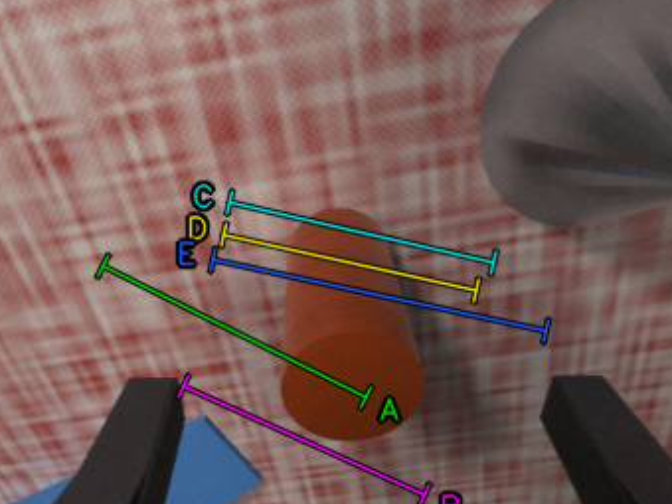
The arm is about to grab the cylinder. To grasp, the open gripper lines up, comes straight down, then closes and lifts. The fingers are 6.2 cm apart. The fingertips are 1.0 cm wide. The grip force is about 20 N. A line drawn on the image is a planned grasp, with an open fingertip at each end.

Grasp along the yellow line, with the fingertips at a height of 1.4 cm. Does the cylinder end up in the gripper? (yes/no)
yes
